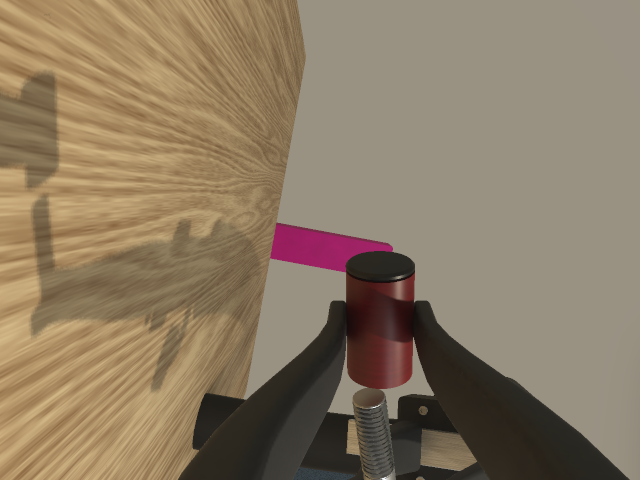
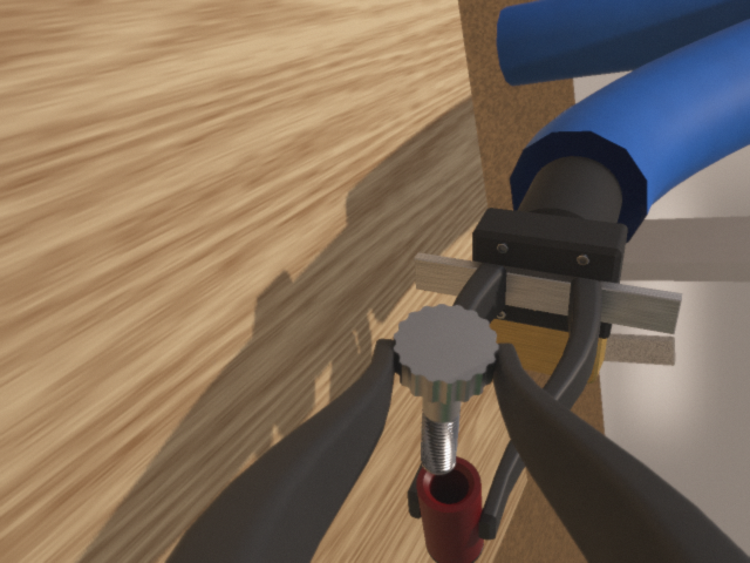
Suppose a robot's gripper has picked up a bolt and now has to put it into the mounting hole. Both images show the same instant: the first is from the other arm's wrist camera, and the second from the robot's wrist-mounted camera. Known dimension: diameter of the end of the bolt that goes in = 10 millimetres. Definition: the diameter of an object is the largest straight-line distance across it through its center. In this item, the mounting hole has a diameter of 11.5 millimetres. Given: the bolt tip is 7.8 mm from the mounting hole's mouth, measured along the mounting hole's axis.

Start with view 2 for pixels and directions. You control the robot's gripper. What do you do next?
Tilt the bolt's back end 6 degrees left and 3 degrees away from the camera, pivoting on its leading end. Shift the bolt 2.3 mm right and 2.5 mm towards the camera. Then slide it straight in.
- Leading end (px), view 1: (368, 396)
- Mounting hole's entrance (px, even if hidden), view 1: (379, 370)
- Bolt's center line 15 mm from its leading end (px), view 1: (374, 439)
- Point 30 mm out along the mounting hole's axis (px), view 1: (379, 457)
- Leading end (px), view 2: (438, 460)
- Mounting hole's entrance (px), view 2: (448, 483)
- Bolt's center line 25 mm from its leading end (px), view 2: (441, 407)
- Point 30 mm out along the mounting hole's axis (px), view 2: (441, 417)
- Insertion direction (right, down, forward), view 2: [0.12, 0.76, 0.64]
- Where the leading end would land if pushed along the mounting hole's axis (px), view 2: (439, 475)
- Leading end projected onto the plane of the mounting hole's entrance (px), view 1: (368, 373)
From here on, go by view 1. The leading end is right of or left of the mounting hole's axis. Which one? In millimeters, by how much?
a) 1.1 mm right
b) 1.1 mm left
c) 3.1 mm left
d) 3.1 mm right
c
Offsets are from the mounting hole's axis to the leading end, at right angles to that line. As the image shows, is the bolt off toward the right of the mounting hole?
No
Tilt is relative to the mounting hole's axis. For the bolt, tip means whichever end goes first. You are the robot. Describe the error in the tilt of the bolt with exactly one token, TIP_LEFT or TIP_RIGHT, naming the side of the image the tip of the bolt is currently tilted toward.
TIP_LEFT
